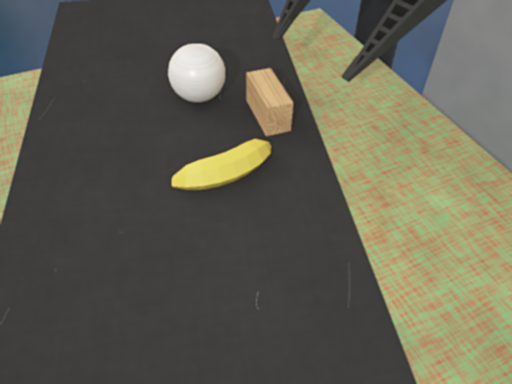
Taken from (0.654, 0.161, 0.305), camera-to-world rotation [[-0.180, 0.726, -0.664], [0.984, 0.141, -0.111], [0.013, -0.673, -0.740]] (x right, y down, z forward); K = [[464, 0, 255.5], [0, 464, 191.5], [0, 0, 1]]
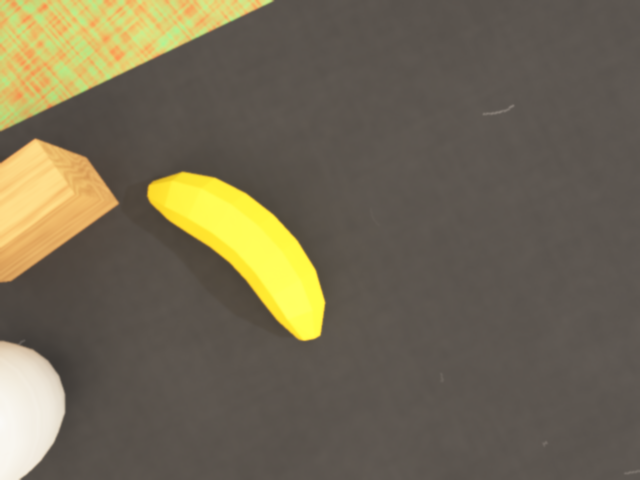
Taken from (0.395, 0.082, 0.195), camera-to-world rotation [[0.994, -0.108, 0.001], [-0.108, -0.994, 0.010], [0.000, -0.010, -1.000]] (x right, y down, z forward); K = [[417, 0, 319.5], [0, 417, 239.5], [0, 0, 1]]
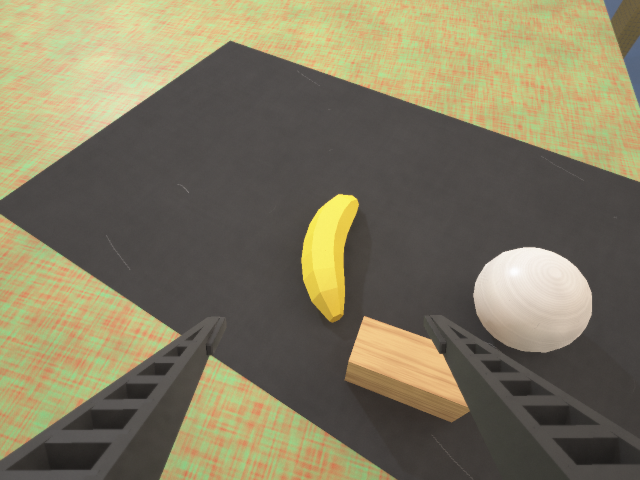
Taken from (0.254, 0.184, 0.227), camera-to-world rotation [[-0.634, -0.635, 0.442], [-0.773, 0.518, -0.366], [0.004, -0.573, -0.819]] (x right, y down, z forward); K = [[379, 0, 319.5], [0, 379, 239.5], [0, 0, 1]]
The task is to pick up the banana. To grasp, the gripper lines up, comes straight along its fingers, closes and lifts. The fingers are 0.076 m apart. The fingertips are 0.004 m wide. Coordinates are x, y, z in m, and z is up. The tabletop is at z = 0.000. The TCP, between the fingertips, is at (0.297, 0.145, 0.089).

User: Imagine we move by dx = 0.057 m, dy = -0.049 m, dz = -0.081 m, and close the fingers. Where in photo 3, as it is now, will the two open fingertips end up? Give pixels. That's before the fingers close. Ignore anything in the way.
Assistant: (268, 264) and (381, 263)

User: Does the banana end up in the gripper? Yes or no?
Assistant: Yes

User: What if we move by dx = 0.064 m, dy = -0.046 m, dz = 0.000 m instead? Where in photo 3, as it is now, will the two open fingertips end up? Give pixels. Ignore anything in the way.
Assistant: (239, 174) and (389, 173)

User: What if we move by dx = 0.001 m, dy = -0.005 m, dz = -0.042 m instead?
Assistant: (252, 349) and (409, 348)

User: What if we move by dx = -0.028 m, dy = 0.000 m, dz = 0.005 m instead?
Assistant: (266, 377) and (488, 375)

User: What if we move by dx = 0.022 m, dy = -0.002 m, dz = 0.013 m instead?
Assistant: (193, 264) and (390, 263)

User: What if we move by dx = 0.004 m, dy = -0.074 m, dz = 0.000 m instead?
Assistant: (360, 220) and (524, 219)

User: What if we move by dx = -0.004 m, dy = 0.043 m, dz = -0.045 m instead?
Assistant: (167, 428) and (341, 427)

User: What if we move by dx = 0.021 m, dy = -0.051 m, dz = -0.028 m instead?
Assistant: (301, 254) and (447, 253)

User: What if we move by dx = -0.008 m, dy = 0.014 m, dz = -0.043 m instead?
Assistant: (226, 390) and (393, 389)
